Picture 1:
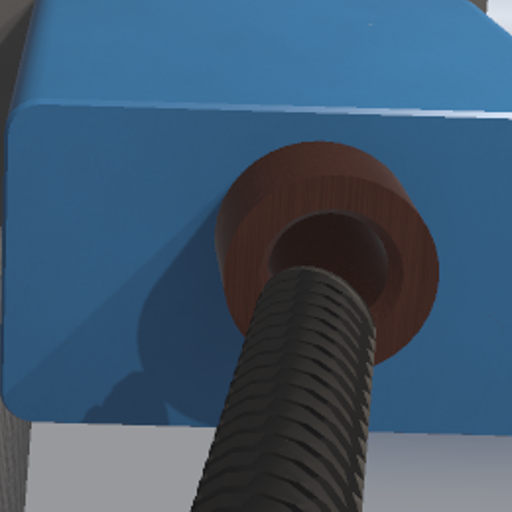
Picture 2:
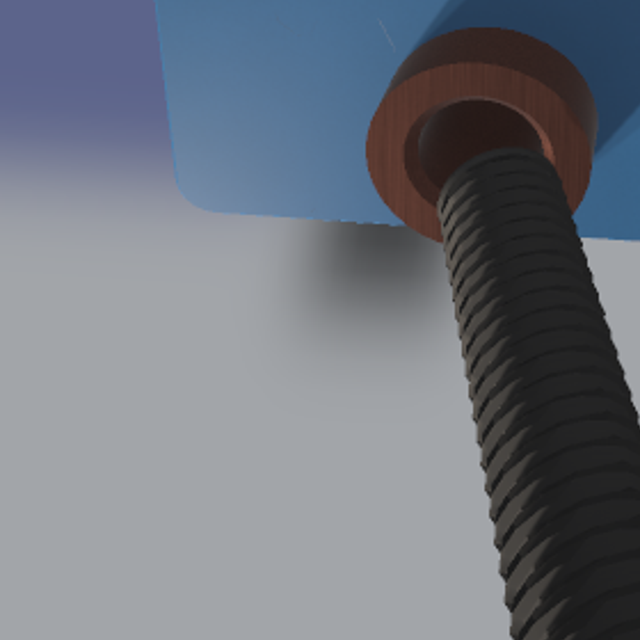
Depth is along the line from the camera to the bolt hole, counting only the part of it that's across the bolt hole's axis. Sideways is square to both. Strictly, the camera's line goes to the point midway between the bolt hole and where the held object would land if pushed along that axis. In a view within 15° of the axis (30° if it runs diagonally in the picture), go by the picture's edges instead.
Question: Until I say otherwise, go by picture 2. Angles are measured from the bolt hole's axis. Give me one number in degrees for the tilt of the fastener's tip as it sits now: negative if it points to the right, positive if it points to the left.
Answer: +21°

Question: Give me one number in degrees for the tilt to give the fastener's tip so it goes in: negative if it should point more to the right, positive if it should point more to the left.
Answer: -21°

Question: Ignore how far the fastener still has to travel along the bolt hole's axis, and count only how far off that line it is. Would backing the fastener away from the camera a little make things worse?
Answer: No

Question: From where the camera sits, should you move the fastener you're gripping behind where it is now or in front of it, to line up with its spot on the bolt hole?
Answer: Behind

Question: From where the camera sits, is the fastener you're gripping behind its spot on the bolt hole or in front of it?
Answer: In front

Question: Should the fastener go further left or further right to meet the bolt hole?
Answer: left

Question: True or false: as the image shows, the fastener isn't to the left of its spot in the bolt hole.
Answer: True
